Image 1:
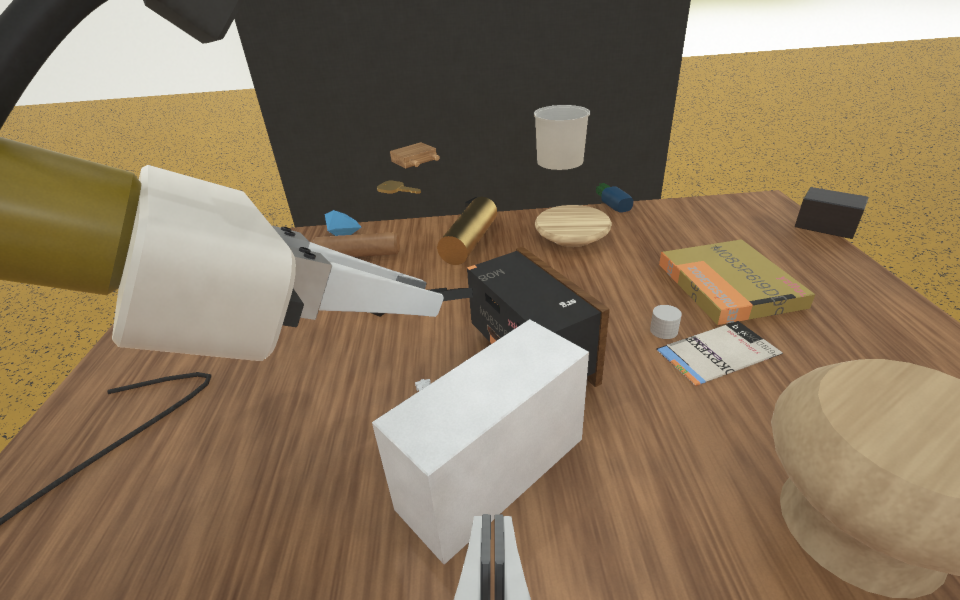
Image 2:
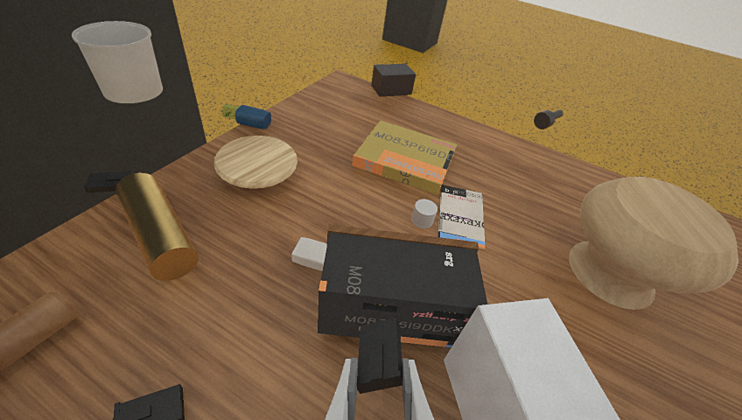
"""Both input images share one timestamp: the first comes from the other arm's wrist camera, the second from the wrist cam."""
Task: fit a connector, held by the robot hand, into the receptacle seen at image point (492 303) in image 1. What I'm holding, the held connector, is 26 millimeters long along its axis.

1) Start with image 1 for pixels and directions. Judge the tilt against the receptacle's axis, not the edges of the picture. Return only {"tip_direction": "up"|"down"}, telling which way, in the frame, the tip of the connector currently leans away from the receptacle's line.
{"tip_direction": "down"}

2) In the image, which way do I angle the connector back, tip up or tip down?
Tip up

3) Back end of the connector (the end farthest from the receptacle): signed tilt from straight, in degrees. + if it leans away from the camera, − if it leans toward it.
-8°

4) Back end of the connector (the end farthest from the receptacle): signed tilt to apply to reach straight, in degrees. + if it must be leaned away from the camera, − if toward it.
8°

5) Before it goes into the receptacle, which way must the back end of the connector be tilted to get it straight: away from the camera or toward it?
The back end must be tilted 8° away from the camera.

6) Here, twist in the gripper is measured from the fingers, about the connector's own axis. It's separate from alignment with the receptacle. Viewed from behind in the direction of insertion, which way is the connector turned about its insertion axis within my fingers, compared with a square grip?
Anticlockwise

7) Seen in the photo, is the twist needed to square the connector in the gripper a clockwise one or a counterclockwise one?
It's a clockwise twist.

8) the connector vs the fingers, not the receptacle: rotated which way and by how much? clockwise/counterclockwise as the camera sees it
counterclockwise, 20°

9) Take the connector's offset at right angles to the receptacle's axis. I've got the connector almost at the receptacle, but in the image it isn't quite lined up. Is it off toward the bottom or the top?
top

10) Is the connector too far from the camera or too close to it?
Too close to the camera, by 6.7 mm.

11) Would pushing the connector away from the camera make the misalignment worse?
No

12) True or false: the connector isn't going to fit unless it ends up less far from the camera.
False

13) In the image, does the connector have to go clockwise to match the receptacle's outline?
Yes.

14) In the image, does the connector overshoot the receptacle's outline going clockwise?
No.
